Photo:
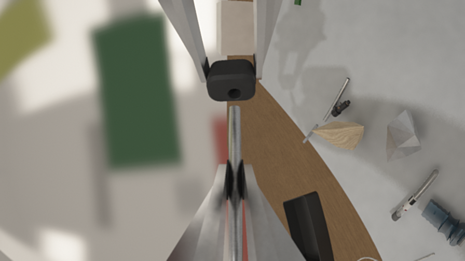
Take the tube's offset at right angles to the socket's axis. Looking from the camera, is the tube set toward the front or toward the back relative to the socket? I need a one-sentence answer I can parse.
It is set toward the back.

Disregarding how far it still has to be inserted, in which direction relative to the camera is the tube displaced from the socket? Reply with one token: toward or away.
away

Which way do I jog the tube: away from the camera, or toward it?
toward

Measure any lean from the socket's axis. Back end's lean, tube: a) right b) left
a

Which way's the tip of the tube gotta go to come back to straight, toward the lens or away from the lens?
Away

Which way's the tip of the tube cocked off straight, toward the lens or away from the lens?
Toward

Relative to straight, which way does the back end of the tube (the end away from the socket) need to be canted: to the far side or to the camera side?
Camera side
